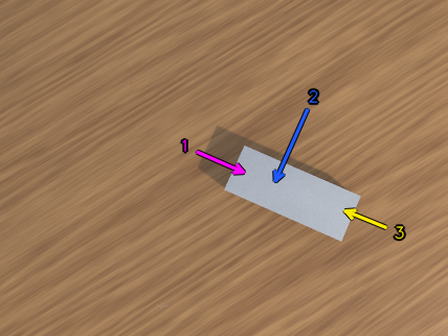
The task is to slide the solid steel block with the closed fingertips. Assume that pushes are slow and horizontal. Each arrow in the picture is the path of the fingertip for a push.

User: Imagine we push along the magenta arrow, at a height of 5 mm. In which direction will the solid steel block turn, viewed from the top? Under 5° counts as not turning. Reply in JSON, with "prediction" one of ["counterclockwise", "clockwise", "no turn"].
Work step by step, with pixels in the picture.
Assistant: The push goes from (197, 152) to (243, 172).
In the picture, it goes mostly right.
The center of mass is at (292, 193).
The push's line passes through the center of mass.
Pushing right, through the center of mass, slides it with almost no turn.
Answer: {"prediction": "no turn"}
